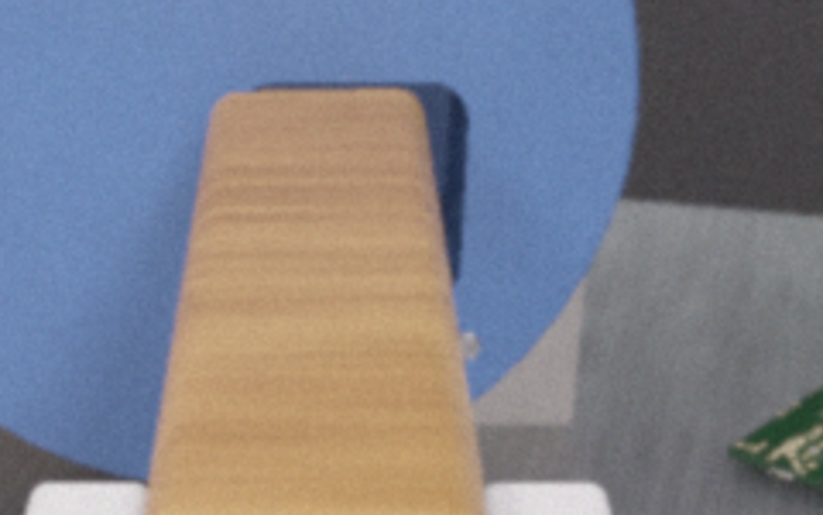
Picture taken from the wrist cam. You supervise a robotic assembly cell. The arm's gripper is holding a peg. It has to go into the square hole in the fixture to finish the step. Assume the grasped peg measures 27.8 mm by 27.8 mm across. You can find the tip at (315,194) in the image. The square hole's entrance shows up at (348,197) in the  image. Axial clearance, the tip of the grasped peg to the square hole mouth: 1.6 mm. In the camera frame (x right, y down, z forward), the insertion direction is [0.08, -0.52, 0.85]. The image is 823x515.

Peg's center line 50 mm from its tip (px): (315,349)
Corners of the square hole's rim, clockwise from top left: (231,83), (471,81), (458,305), (234,305)
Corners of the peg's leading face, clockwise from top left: (208,92), (424,88), (417,291), (214,293)
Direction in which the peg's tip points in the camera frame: [0.08, -0.52, 0.85]
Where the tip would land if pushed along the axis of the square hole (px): (315,190)
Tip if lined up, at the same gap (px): (348,201)
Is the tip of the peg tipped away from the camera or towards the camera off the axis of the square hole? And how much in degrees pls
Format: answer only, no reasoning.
0°
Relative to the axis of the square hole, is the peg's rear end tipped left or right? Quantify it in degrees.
0°
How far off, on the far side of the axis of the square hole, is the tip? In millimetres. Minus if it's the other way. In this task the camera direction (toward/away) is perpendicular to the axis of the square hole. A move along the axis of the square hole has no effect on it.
-1.1
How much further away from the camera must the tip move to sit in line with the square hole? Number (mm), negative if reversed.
1.1
